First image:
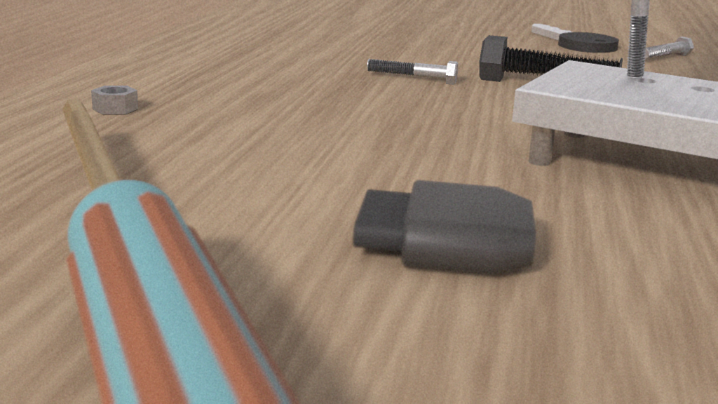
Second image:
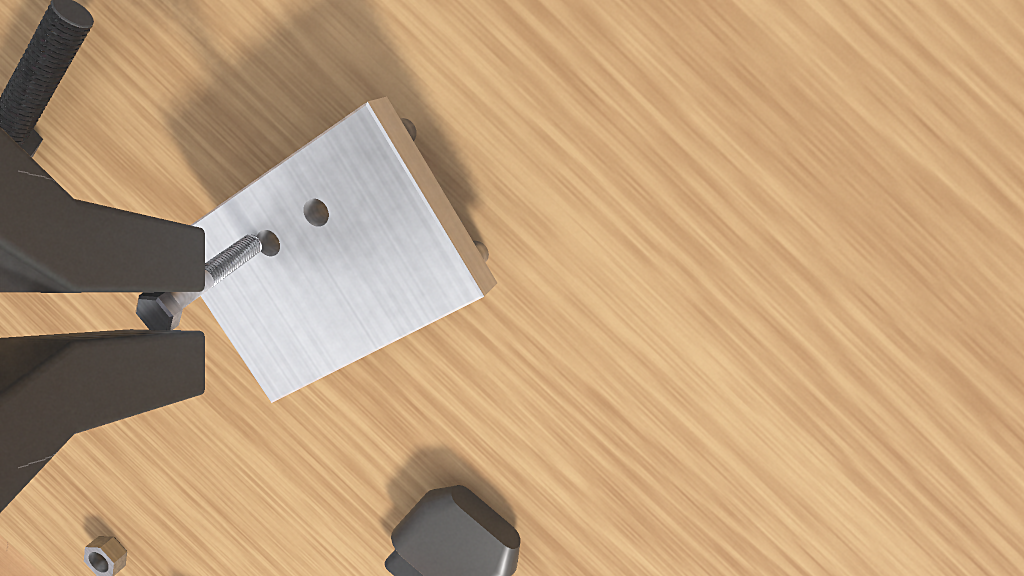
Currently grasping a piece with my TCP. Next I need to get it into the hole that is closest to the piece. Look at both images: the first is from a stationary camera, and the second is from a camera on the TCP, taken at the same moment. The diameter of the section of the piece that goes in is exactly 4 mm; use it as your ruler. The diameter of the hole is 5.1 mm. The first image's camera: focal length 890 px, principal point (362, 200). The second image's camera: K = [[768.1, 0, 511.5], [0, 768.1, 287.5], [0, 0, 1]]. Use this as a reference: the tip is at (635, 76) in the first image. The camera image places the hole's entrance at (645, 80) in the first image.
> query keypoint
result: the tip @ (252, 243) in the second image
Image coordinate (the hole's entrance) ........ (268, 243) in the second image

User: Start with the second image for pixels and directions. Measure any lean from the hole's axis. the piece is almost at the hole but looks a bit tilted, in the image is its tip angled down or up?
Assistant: its tip is angled up.
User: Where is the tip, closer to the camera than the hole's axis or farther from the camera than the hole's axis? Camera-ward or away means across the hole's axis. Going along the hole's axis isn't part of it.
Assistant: Farther
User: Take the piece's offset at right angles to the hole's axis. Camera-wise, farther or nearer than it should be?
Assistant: Farther
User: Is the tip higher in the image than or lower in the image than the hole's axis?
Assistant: Higher
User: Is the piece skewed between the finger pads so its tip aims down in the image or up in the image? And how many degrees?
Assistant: 27° up
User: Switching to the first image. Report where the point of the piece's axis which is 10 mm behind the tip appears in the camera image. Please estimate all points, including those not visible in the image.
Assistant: (638, 33)
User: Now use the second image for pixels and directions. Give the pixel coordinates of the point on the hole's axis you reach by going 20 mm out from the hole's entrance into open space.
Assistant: (193, 279)
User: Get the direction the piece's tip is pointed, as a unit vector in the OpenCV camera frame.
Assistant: [0.29, -0.46, 0.84]
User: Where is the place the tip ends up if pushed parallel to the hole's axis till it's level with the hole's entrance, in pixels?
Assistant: (254, 243)
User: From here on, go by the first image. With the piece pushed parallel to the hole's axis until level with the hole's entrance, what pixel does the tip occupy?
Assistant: (634, 77)
